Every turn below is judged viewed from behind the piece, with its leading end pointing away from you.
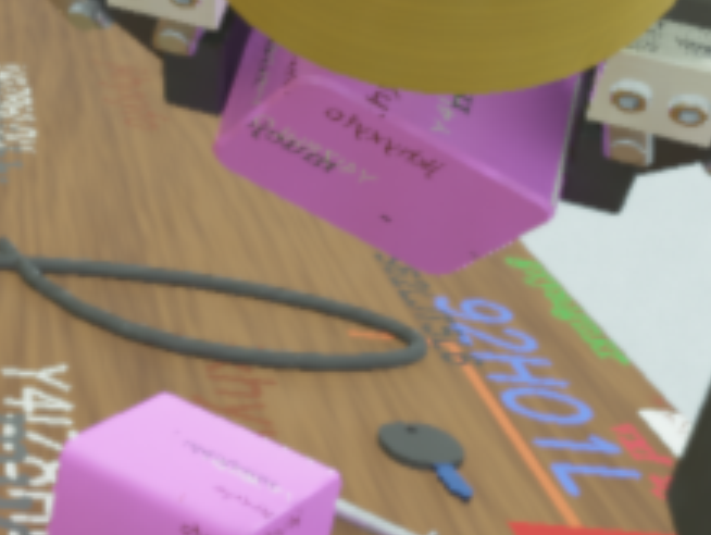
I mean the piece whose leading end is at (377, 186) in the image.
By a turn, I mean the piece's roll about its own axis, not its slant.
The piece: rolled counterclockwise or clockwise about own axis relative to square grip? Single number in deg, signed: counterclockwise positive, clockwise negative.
29
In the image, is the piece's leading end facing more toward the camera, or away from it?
Toward
